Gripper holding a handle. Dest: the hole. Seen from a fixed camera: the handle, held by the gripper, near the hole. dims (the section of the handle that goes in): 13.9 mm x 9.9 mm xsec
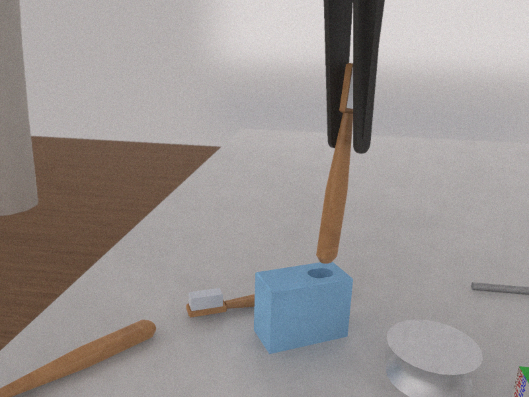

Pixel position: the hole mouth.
(320, 273)
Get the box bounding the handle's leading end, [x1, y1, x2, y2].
[319, 258, 332, 263]
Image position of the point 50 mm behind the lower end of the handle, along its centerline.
(337, 181)
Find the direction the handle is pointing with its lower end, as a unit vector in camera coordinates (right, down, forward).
[-0.10, 0.95, 0.29]
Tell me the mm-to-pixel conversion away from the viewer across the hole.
0.7
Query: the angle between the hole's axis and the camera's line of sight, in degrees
63°
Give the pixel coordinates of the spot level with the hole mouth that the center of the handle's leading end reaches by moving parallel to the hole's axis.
(324, 275)
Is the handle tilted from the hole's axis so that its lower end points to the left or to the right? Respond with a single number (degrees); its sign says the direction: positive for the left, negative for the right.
4
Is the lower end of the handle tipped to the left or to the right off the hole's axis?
Left
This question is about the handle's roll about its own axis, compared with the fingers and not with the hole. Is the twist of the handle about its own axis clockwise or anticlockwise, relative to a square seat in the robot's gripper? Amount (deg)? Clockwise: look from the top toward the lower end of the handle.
0°
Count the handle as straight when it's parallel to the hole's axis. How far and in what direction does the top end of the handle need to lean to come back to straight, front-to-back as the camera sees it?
2° toward the camera
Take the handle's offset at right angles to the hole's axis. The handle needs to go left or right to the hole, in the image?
Left
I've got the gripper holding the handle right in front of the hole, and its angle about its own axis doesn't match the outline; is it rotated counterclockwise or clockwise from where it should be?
It's rotated 18° counterclockwise from where it should be.
